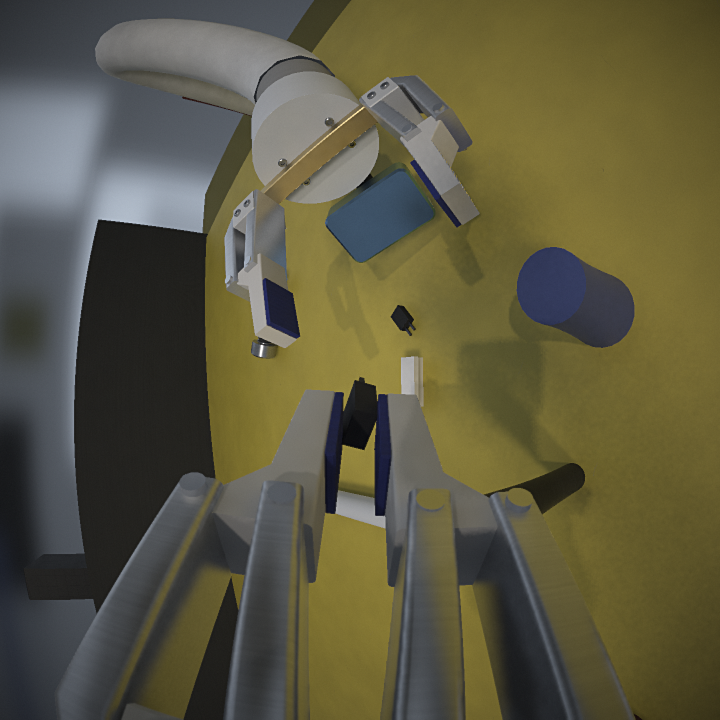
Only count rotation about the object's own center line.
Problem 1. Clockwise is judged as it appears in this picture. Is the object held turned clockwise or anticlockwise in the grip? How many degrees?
16° clockwise
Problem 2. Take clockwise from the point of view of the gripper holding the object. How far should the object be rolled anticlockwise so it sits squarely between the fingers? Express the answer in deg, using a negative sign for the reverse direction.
16
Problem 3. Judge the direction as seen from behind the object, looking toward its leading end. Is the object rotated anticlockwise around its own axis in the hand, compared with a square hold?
No
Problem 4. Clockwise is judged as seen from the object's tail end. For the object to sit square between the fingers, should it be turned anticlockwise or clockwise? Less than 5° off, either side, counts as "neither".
Anticlockwise
